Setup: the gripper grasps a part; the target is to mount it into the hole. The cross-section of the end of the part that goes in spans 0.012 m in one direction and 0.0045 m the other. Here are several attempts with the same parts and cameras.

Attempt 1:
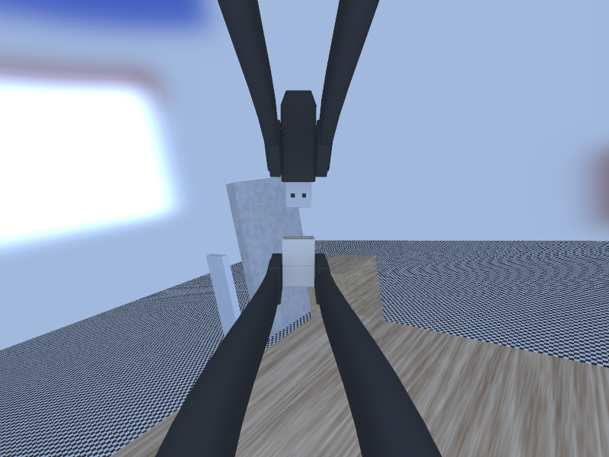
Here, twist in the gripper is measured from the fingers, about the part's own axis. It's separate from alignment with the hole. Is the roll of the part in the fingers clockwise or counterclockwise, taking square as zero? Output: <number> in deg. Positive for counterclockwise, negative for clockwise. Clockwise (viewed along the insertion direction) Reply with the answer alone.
0
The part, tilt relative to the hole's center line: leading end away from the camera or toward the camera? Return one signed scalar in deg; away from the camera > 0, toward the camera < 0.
0
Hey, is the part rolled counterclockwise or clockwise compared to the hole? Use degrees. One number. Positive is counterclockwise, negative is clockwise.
0
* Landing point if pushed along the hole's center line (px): (298, 237)

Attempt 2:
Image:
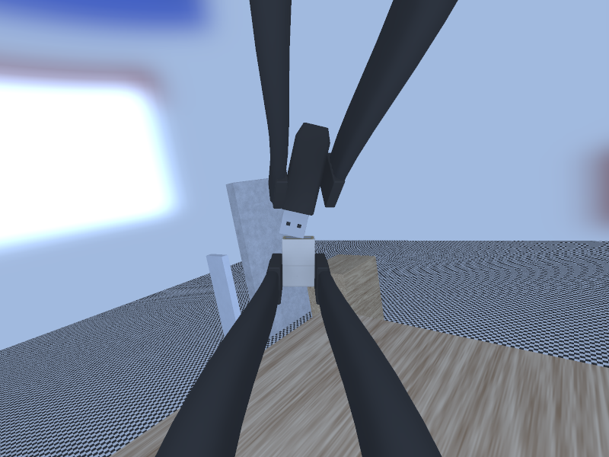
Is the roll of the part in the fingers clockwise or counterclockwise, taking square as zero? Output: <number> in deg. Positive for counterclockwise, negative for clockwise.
-11
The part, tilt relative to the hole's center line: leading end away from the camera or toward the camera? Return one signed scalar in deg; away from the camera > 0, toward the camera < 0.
0
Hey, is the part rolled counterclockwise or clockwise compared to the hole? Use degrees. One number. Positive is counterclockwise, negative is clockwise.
1
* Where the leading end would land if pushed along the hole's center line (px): (291, 238)

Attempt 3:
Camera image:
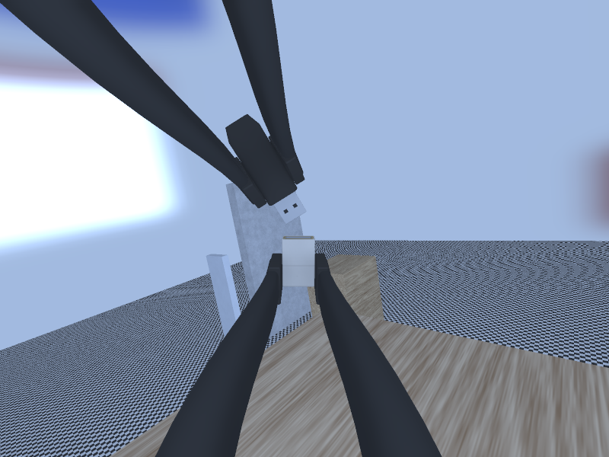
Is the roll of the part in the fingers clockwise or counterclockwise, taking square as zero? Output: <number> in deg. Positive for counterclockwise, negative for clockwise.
0
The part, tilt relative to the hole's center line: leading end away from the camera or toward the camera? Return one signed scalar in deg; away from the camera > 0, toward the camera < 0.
10
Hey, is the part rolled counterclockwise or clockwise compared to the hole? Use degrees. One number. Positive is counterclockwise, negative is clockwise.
7
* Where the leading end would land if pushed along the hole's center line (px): (295, 236)

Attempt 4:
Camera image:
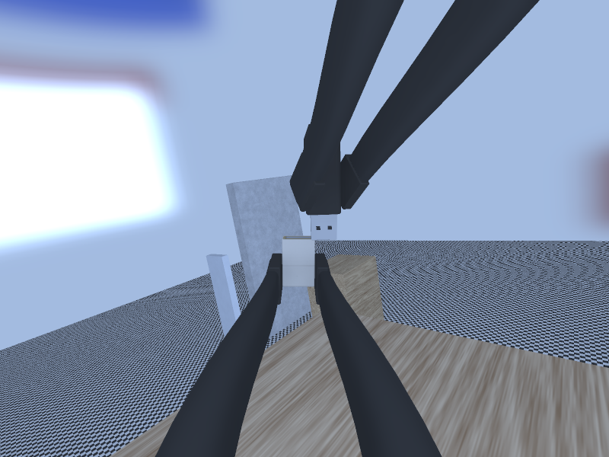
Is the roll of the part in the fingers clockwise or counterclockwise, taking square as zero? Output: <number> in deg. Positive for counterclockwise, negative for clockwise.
-26
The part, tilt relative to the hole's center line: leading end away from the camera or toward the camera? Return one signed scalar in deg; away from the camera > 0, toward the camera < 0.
-1
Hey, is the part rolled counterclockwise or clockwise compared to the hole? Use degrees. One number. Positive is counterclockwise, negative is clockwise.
-1
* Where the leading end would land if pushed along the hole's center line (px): (323, 239)

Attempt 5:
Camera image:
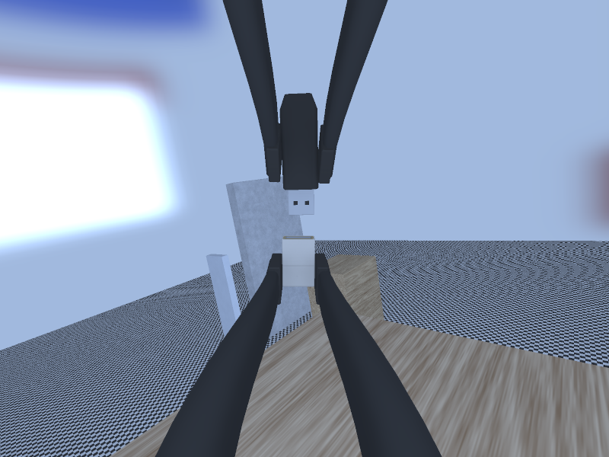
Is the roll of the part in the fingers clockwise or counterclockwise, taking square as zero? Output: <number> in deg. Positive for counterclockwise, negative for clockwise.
-2
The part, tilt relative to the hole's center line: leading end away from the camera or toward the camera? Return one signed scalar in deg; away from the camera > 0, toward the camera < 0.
5
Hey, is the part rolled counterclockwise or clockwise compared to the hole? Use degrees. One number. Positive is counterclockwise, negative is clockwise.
-2
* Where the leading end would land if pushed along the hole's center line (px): (301, 238)

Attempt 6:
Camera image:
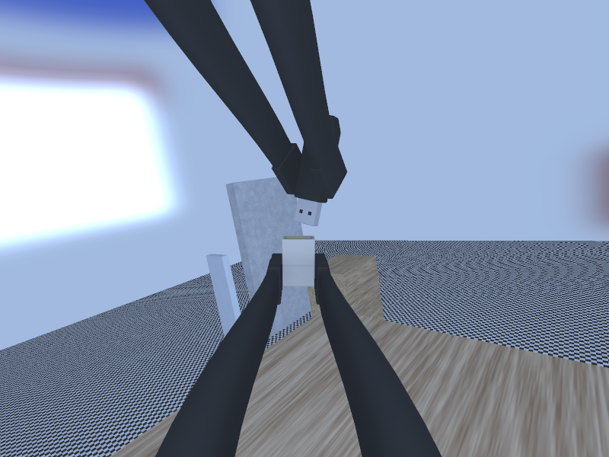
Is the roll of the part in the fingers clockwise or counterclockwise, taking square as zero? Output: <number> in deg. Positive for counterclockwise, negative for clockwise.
0
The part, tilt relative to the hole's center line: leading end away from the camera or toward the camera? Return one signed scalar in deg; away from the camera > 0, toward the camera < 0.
-1
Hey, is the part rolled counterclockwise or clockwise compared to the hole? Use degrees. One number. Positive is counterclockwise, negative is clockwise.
-36
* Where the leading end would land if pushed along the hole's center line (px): (305, 235)

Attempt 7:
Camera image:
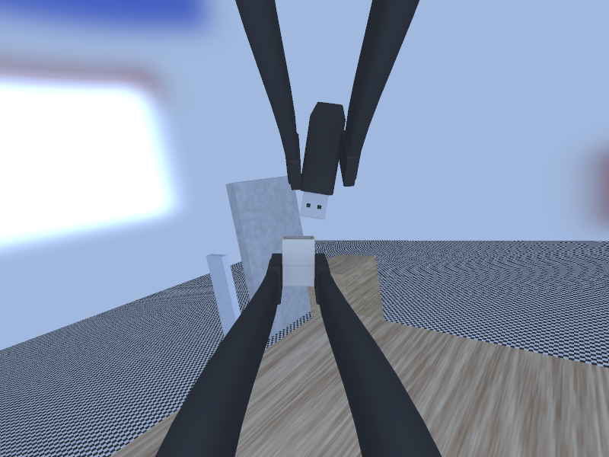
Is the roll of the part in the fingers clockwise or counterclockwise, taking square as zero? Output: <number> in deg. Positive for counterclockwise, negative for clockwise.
-7
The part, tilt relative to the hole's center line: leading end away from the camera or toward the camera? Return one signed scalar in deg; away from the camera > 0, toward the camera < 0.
1
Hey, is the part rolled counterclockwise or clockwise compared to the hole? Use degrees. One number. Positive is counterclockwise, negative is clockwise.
-7
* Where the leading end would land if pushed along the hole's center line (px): (312, 237)
